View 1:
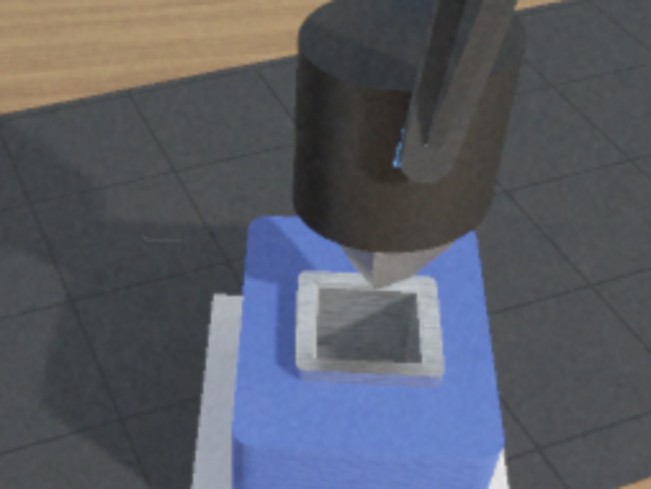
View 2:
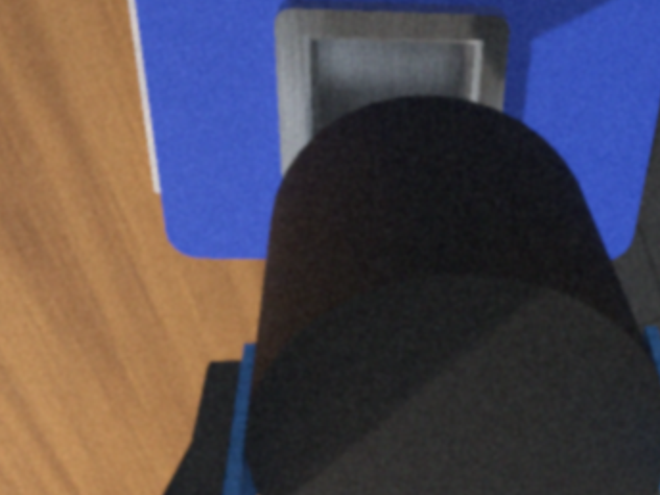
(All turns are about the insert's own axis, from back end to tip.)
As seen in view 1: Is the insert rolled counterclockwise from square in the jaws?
Yes
